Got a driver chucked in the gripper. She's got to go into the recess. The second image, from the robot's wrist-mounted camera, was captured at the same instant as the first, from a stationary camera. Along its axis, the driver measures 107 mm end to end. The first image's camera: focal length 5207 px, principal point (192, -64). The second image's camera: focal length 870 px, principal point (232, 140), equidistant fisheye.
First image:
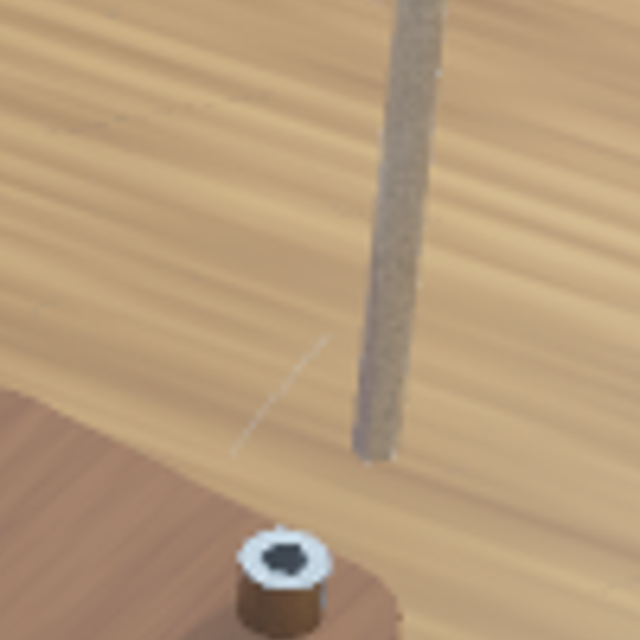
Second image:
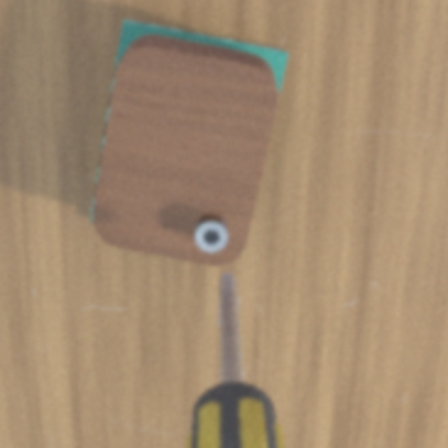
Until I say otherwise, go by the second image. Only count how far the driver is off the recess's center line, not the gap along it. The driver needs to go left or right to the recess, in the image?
Left
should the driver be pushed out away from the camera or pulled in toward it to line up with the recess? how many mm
pulled in toward the camera, 7 mm
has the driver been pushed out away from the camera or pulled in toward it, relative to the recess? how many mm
pushed out away from the camera, 7 mm
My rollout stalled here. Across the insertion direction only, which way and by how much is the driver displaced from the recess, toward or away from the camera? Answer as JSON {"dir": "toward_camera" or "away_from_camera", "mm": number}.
{"dir": "away_from_camera", "mm": 7}
